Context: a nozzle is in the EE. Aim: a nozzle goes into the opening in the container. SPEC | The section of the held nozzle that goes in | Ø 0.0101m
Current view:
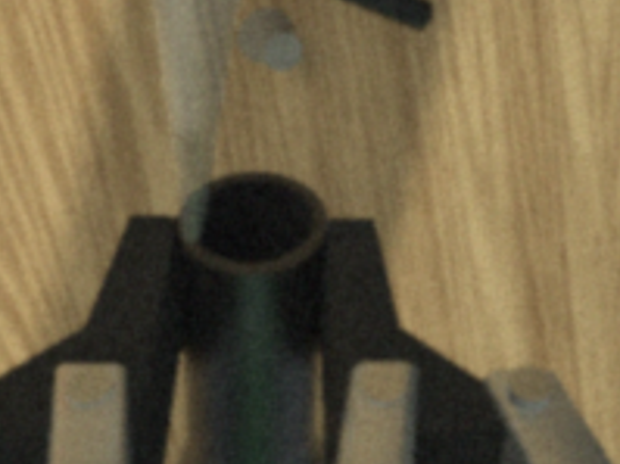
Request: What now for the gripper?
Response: Swing the nozzle's back end 2° left, pivoting on its leading end. Move the nozzle 7.4 mm right and 4.6 mm to the far side. Then guide it straight in.
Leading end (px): (192, 235)
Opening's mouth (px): (253, 219)
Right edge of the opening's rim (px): (313, 216)
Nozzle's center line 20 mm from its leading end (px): (194, 99)
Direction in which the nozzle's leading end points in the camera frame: [-0.11, 0.86, 0.49]
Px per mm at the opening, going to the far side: 5.4
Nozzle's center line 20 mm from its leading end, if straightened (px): (187, 100)
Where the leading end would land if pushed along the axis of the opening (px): (192, 248)
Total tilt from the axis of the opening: 2°
